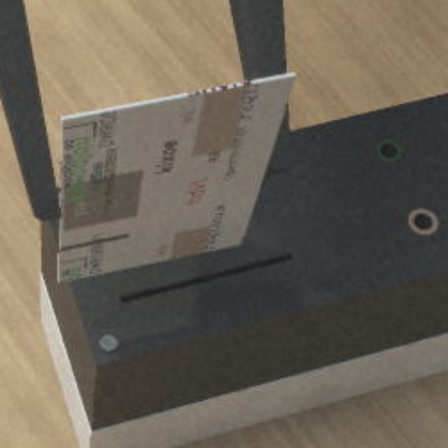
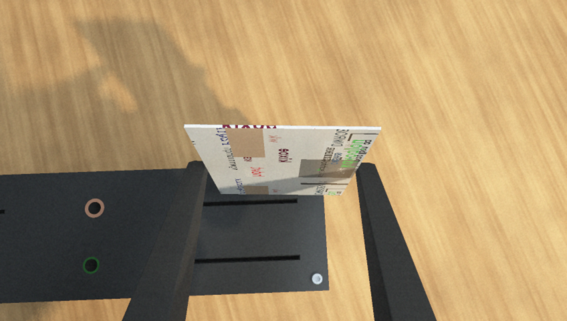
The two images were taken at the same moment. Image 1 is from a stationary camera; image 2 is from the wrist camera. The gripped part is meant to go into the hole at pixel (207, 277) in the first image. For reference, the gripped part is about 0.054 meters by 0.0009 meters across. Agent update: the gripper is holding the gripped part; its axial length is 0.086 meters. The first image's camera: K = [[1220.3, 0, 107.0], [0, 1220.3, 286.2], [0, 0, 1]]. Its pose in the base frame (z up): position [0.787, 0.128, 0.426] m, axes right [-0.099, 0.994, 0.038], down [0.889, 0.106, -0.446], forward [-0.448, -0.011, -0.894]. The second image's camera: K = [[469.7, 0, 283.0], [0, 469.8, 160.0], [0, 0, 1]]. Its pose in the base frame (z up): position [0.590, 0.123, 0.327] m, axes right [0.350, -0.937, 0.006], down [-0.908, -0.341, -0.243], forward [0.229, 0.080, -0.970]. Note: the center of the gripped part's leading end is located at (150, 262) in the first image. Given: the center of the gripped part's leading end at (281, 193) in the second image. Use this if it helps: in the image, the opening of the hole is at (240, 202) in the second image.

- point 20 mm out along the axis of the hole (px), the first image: (215, 246)
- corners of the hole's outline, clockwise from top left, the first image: (122, 296), (289, 253), (291, 258), (124, 302)
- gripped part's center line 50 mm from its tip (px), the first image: (166, 175)
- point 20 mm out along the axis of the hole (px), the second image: (237, 195)
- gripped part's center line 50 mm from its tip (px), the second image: (281, 163)
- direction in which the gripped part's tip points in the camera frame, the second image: [-0.01, 0.28, 0.96]
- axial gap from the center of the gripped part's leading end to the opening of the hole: 20.5 mm
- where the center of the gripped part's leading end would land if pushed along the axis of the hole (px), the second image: (281, 200)
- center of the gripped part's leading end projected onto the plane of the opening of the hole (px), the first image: (145, 294)
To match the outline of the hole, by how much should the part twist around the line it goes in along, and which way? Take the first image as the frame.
Anticlockwise, 2.7°.
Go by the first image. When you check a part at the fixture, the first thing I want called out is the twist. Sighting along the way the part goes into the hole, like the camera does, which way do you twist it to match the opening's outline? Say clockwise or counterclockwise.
counterclockwise
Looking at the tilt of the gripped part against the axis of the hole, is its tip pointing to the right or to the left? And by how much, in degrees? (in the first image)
left, 0.8°
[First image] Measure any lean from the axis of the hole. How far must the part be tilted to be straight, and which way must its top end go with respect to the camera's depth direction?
2.1 degrees, top end away from the camera
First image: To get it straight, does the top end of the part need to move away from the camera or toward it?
Away
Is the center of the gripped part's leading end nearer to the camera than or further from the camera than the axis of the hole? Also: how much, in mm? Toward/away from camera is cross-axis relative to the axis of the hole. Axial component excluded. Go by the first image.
nearer, 9.6 mm
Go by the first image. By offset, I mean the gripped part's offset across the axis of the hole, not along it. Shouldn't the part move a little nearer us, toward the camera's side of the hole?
No
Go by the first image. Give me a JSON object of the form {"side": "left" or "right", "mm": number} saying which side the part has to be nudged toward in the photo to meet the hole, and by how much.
{"side": "right", "mm": 17.3}
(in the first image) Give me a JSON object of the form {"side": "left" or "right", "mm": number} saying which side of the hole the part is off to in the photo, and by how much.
{"side": "left", "mm": 17.3}
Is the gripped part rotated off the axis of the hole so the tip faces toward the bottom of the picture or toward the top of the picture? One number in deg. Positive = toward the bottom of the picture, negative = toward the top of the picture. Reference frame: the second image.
2.3
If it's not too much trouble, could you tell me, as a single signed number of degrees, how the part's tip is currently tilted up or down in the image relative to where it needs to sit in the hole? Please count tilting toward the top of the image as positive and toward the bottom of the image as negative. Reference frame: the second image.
-2.3°
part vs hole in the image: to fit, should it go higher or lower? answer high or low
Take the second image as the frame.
low
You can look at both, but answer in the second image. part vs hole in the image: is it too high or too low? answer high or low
high
